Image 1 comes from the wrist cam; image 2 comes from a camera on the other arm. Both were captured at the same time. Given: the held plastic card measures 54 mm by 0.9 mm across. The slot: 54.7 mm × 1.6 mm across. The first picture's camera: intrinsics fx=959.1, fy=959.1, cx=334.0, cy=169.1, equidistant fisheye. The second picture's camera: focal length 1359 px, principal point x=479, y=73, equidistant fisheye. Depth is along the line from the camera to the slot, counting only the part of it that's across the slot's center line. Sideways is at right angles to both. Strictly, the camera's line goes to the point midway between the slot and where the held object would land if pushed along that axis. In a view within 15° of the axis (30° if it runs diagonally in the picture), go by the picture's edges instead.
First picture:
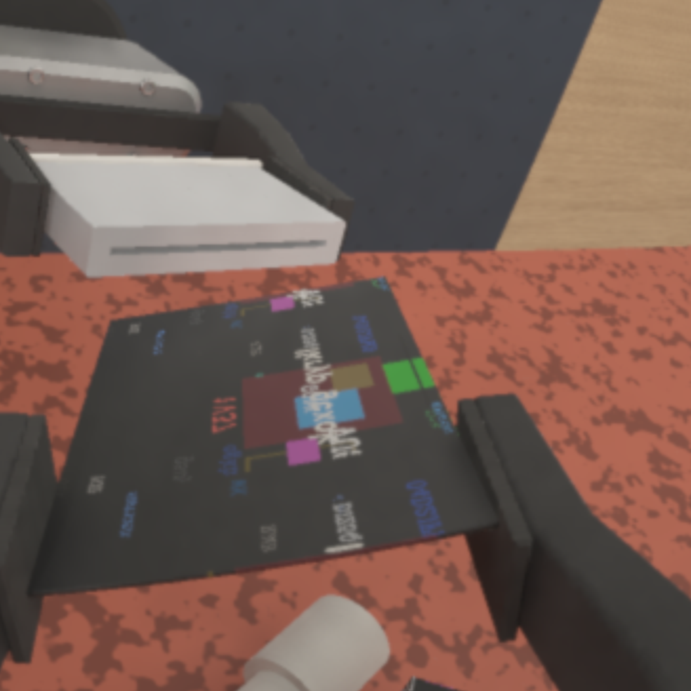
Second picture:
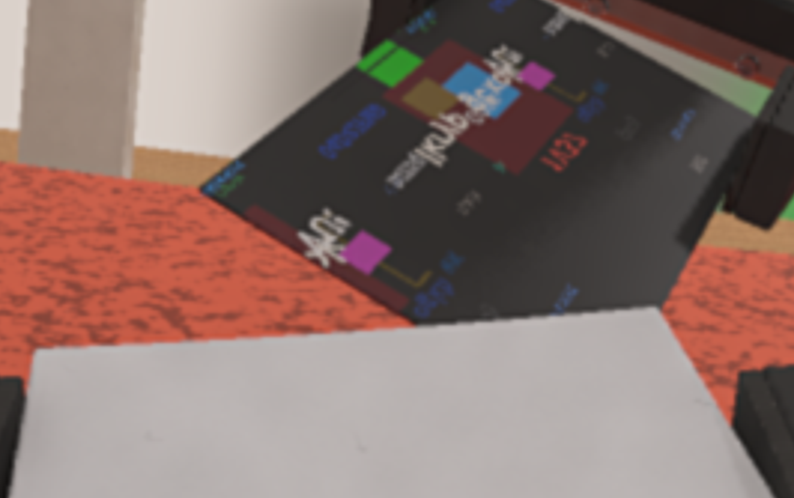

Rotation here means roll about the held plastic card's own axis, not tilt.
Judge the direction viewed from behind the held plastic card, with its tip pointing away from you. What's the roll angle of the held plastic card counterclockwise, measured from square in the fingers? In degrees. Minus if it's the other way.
8
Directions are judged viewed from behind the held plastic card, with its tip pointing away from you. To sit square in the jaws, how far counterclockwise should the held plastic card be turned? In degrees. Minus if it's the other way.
-8
